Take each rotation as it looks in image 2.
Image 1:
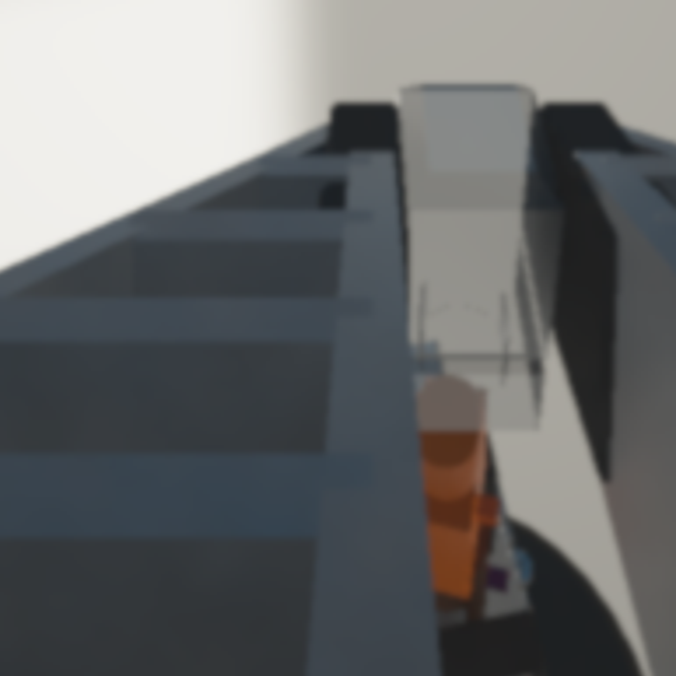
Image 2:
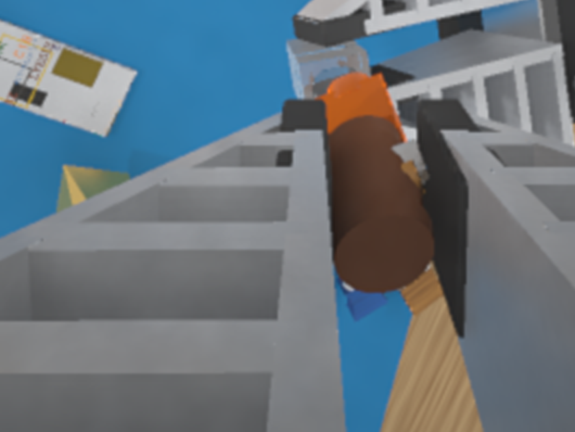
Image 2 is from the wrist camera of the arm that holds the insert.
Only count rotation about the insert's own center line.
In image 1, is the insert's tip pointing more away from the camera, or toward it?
toward
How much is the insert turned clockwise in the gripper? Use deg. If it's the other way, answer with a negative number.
-22
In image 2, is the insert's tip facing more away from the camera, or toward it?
away
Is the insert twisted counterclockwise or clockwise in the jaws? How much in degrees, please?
22° counterclockwise
